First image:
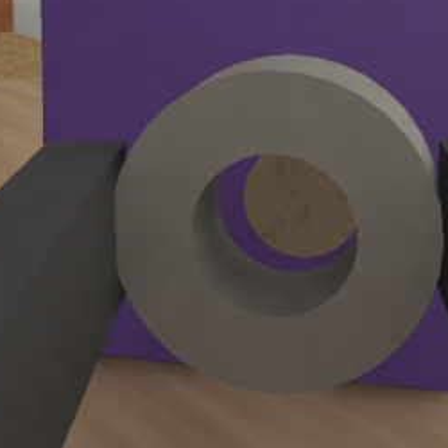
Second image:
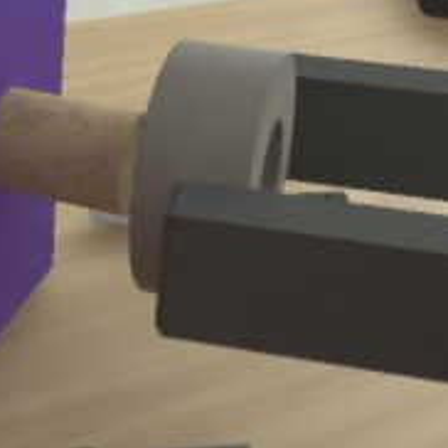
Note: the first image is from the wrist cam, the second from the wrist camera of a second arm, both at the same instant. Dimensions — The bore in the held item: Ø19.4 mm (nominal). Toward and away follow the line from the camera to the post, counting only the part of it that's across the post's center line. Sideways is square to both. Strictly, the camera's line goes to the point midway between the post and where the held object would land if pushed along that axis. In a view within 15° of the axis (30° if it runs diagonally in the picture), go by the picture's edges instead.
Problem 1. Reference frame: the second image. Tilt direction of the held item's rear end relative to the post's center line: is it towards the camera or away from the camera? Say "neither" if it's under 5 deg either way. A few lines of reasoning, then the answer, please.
Leading end at [165, 165]
10 mm back along its center line: [230, 176]
If it were straight, that would be at [230, 178]
The difference has a component of 0.2 px away from the camera
At about 1.2 px/mm, that's 0.2 / 1.2 = 0.2 mm
Its rear end leans asin(0.2 / 10) = 1° that way, so its leading end points towards the camera
Answer: neither
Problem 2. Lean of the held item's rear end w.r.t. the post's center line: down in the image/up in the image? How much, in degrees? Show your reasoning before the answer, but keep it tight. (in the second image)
Leading end at [165, 165]
10 mm back along its center line: [230, 176]
If it were straight, that would be at [230, 178]
The difference has a component of 2.6 px up in the image
At about 6.75 px/mm, that's 2.6 / 6.75 = 0.4 mm
Its rear end leans asin(0.4 / 10) = 2° that way, so its leading end points down in the image
Answer: up, 2 deg
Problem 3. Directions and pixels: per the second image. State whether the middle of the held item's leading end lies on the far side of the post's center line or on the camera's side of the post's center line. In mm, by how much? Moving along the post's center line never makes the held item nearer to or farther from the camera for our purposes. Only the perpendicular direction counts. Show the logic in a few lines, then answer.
The second image: leading end at [165, 165], post at [135, 164]
The first image: leading end at [290, 200], post at [302, 200]
Let g be the gap along the axis, d the offset away from the second image's camera, and s the offset downward in the second image
s ≈ -0.9 mm
In the second image it looks 4.4 mm out along the axis: 0.97 g + 0.25 d = 4.4
In the first image it looks -1.3 mm across the axis (right is positive): 1.0 d - 0.06 s = -1.3
Solving: g = 4.9 mm, d = -1.4 mm
Answer: camera's side, 1.4 mm
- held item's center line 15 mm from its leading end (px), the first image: [274, 235]
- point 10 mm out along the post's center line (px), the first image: [290, 223]
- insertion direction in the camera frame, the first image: [0.16, -0.19, 0.97]
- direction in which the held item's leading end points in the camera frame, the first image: [0.13, -0.16, 0.98]
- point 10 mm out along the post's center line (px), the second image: [198, 178]
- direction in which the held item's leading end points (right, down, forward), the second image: [-0.93, -0.16, 0.33]
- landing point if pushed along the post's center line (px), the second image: [134, 158]
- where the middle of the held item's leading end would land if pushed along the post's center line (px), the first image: [296, 190]
